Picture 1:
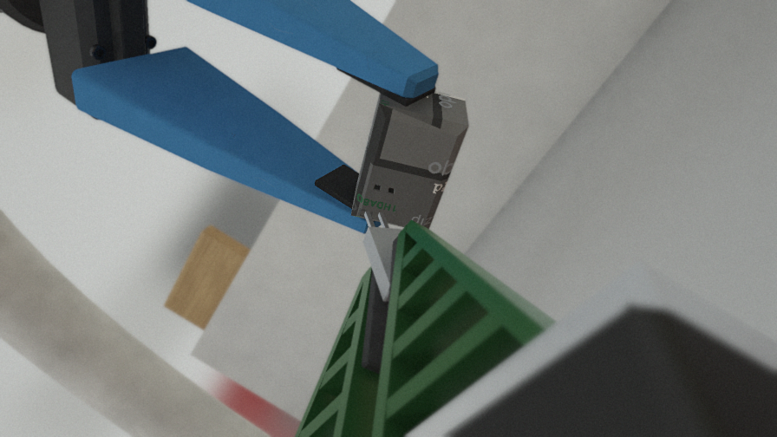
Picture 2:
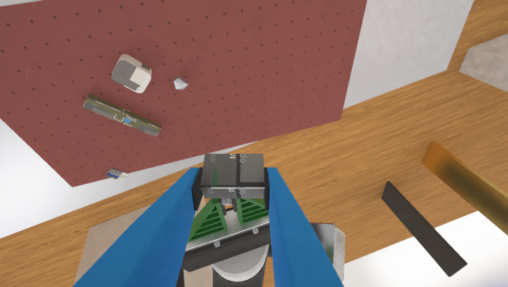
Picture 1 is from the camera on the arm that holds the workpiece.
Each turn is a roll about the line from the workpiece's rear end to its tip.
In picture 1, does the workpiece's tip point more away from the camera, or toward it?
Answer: Away

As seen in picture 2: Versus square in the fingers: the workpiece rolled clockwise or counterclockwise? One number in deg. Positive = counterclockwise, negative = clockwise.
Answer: -13

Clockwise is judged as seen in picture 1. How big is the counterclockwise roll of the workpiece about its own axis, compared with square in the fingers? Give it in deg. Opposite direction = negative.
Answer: 13
